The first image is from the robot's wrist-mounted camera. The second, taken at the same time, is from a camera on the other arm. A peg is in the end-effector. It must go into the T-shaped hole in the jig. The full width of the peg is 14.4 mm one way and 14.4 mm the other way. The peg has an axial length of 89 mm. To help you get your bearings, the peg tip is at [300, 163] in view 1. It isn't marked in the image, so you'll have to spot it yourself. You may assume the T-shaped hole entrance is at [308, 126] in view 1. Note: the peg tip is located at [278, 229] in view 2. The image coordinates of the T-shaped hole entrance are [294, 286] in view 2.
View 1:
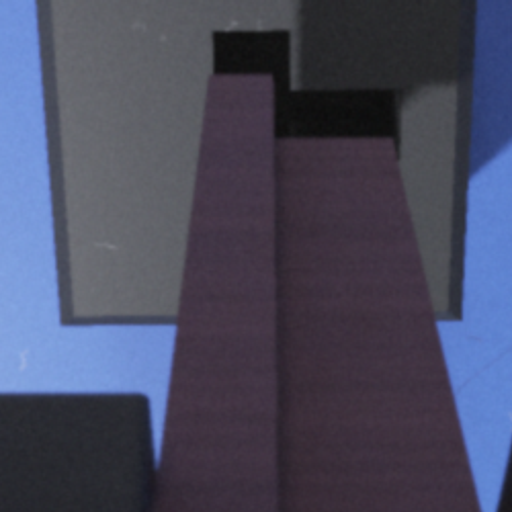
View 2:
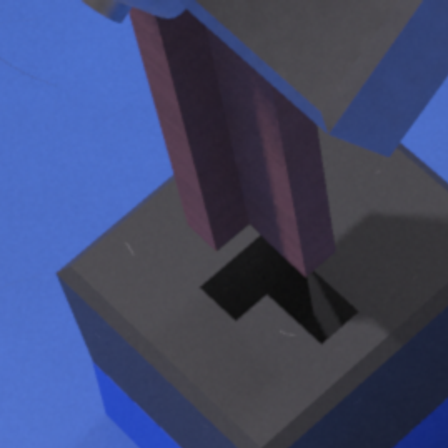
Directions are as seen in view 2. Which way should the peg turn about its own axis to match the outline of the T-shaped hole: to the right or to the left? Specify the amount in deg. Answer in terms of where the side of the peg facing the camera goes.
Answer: 1° right

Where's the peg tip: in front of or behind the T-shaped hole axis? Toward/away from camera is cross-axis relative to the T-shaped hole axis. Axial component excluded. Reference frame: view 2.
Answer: Behind

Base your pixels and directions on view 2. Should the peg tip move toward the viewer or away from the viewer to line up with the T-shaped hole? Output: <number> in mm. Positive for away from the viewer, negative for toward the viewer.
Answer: -0.7
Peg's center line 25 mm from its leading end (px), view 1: [306, 264]
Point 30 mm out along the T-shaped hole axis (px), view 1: [316, 234]
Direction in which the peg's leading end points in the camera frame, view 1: [0.00, -0.50, 0.87]
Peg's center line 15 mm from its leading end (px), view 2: [263, 152]
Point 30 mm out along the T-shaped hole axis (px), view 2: [265, 138]
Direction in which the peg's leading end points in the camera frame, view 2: [0.08, 0.35, 0.93]
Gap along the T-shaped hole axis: 11.6 mm
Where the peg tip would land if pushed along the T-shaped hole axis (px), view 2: [289, 281]
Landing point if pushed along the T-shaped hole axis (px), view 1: [298, 126]
